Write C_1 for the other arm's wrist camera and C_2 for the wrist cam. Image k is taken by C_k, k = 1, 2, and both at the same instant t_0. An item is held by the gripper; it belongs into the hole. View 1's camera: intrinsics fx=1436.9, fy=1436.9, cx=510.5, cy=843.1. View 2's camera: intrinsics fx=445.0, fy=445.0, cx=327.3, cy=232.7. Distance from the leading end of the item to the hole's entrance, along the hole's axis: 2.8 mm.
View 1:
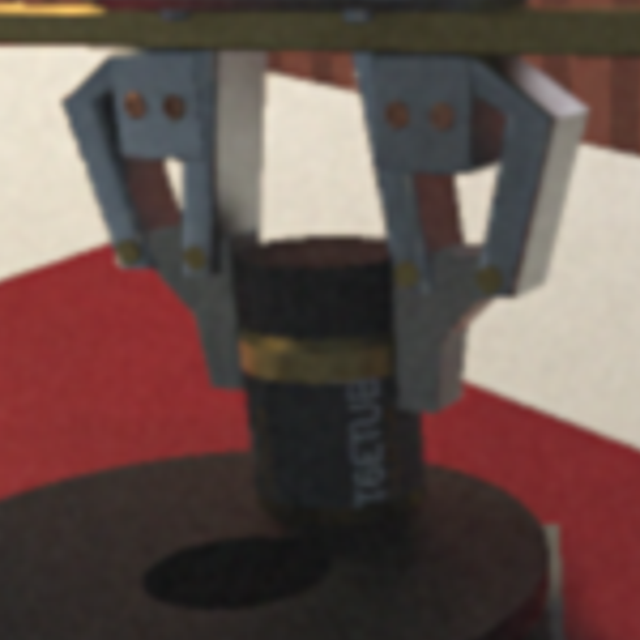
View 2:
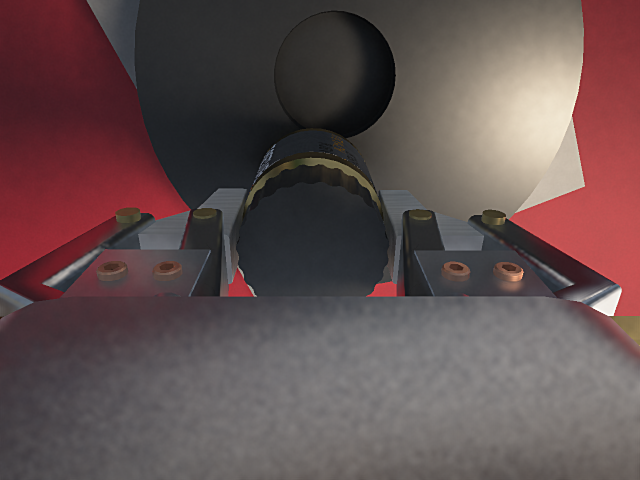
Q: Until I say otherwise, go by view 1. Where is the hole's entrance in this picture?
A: (236, 571)
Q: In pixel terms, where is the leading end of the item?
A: (342, 505)
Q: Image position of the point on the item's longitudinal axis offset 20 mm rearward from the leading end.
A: (334, 402)
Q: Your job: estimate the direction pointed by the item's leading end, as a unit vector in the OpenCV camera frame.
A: [0.01, 0.84, 0.54]
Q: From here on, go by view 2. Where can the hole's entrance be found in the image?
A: (335, 78)
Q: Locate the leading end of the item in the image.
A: (313, 181)
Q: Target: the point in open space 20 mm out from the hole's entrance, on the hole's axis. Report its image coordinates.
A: (339, 85)
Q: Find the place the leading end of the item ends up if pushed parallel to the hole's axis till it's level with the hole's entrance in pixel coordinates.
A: (313, 179)
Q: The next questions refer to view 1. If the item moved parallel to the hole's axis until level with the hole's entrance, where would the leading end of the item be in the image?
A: (344, 519)
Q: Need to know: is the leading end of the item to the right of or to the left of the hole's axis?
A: right
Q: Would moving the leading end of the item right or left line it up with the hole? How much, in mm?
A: 21.3 mm left
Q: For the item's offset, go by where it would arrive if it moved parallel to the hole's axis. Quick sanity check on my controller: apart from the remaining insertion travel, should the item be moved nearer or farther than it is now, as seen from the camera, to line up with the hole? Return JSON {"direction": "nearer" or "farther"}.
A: {"direction": "nearer"}
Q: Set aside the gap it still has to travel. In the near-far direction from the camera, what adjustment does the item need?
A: Move it nearer the camera.
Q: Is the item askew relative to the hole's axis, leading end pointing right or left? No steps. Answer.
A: left
